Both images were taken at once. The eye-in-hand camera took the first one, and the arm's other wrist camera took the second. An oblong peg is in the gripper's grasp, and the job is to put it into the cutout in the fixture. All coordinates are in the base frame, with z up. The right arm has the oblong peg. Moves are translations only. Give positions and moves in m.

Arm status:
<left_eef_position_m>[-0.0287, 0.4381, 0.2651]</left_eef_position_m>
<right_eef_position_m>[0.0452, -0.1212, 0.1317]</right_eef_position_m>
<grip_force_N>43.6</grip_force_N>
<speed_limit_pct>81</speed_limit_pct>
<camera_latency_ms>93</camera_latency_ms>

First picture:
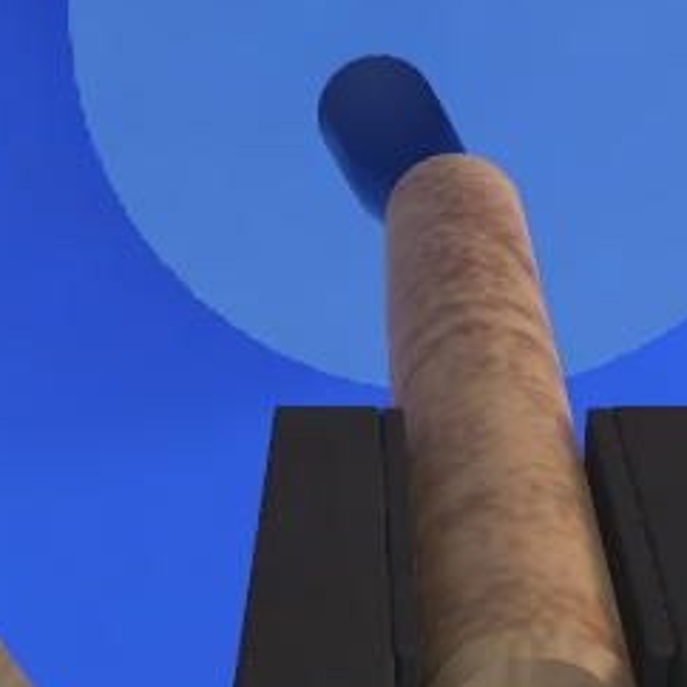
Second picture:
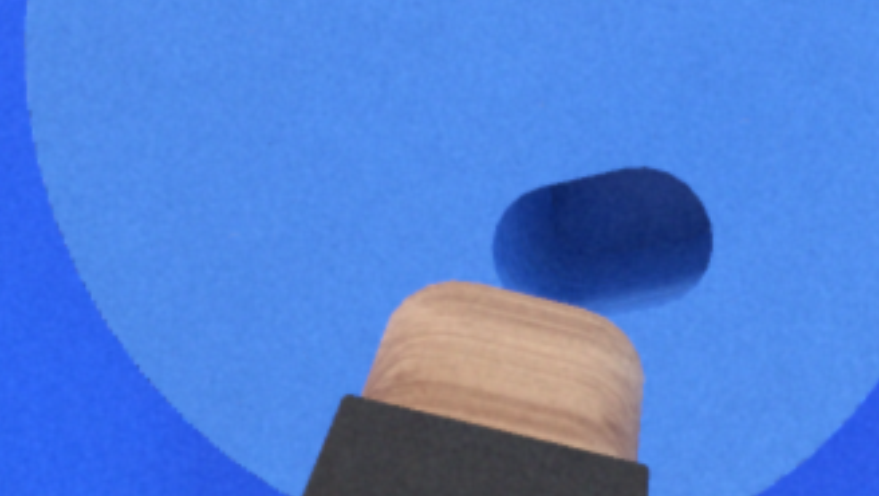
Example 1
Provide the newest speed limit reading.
81%
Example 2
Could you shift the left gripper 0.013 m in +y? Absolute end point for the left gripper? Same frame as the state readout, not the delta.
[-0.0287, 0.4511, 0.2651]
